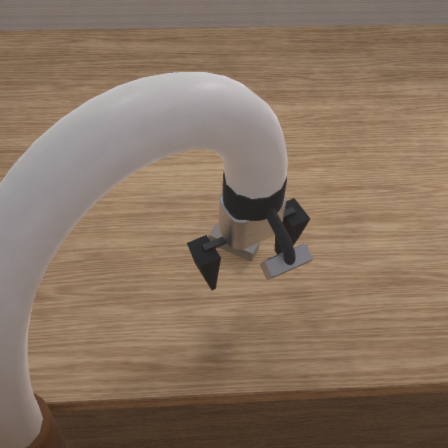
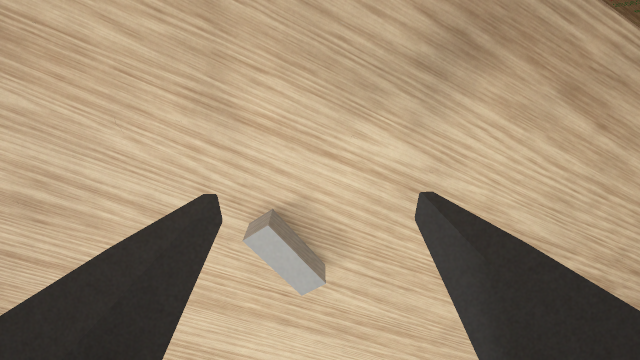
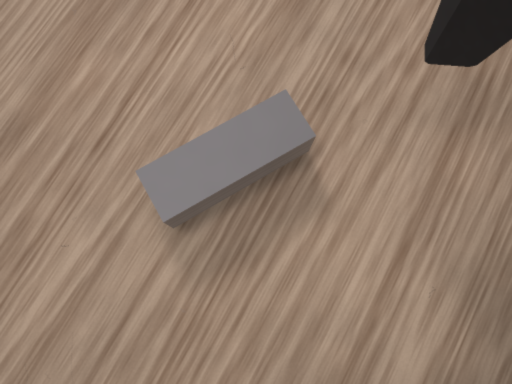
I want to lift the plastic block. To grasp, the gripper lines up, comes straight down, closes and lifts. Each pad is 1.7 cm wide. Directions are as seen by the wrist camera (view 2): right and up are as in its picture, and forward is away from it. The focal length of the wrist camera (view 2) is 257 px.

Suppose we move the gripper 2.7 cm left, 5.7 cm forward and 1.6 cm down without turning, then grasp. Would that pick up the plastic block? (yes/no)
no

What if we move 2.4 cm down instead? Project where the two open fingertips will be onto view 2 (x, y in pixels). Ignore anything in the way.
[220, 253] and [416, 251]
